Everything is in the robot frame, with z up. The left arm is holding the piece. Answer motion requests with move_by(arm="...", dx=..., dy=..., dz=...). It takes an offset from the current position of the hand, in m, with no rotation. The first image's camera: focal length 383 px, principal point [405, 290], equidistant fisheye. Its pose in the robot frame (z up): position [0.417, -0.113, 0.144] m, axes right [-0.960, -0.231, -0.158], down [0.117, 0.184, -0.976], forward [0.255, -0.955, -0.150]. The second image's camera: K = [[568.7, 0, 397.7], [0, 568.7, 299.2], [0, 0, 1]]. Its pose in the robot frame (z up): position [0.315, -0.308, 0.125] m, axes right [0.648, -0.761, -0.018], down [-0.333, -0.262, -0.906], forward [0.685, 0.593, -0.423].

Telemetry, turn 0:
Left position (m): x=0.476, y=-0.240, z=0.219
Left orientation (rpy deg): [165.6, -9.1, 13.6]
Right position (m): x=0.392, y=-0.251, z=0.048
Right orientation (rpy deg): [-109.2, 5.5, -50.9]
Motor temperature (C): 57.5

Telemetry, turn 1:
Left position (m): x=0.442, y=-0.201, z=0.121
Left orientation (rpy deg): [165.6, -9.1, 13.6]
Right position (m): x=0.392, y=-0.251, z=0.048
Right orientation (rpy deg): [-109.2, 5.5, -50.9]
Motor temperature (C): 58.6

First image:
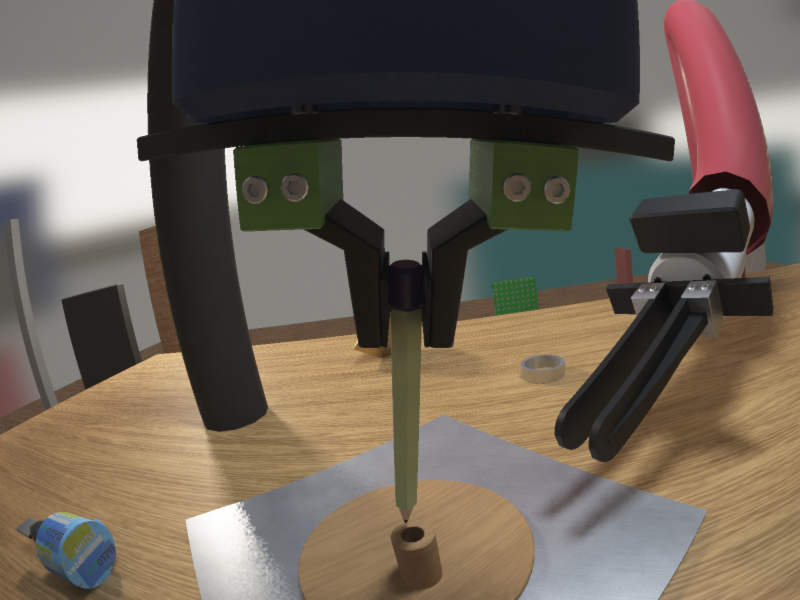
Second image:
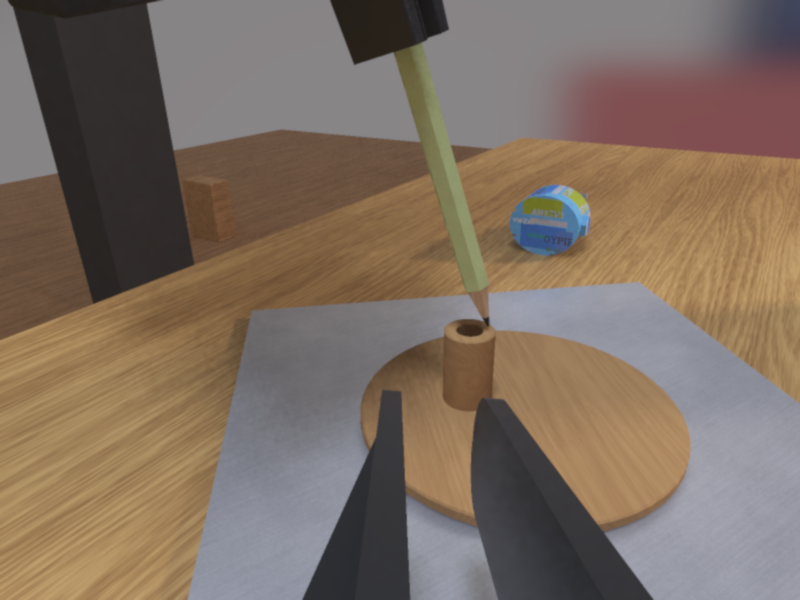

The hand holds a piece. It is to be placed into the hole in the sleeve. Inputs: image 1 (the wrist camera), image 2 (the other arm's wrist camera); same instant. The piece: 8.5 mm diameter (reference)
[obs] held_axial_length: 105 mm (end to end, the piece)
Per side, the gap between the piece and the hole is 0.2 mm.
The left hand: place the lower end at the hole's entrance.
move_by(arm="left", dx=-0.004, dy=0.005, dz=-0.002)

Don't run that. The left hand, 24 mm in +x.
move_by(arm="left", dx=0.024, dy=0.000, dz=0.000)

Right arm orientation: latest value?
[-109.2, 5.5, -50.9]
